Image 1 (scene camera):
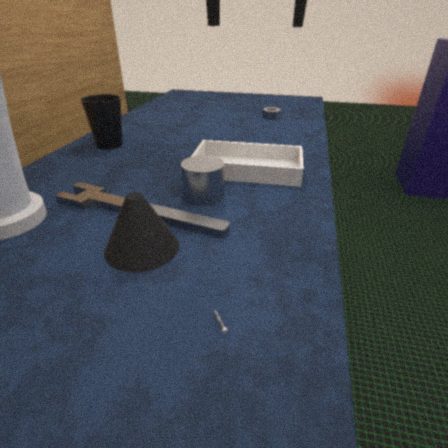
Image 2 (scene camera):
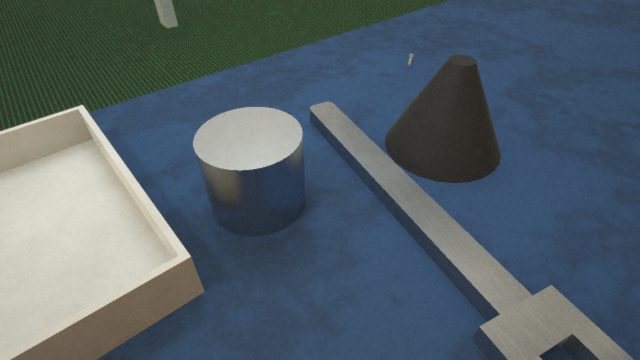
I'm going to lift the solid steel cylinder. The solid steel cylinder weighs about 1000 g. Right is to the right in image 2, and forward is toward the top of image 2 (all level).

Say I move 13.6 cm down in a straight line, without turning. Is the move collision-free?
Yes.
